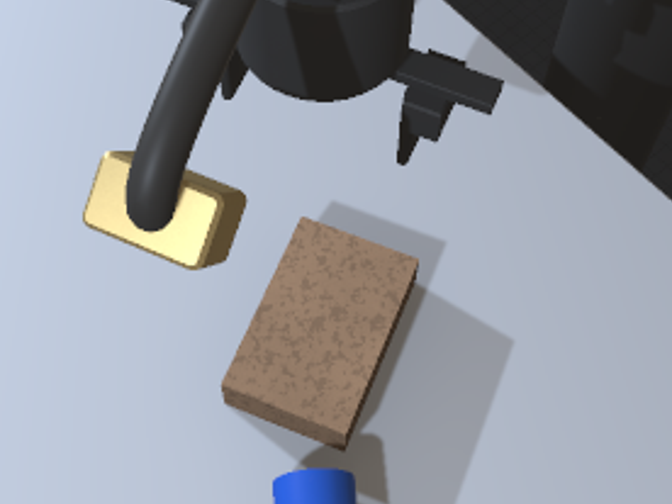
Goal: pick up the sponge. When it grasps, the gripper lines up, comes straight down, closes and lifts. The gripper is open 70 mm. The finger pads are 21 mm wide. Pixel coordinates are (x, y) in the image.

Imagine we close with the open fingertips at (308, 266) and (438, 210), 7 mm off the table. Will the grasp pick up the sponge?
No.
